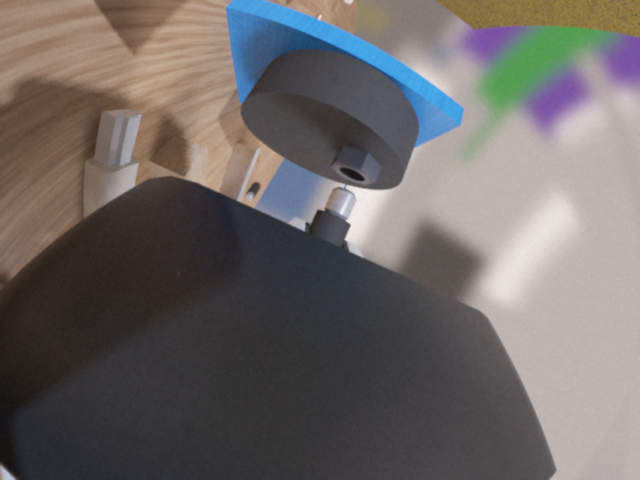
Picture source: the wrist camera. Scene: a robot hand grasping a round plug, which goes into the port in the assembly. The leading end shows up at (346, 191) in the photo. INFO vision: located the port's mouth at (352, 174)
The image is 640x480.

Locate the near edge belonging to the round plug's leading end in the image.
(347, 188)
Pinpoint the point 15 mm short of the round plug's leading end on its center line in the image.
(333, 219)
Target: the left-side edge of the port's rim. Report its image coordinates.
(339, 168)
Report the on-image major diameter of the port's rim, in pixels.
28
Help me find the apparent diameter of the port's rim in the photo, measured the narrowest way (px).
9
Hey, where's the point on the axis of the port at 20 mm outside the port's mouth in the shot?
(335, 211)
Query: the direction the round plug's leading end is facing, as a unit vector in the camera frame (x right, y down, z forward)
[0.42, -0.91, 0.03]
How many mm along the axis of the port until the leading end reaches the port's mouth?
8.8 mm
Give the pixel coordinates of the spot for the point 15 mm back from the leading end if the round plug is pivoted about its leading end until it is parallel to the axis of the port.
(333, 219)
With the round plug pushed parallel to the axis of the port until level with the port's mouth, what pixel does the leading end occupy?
(353, 175)
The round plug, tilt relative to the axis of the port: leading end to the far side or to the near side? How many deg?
1° to the near side
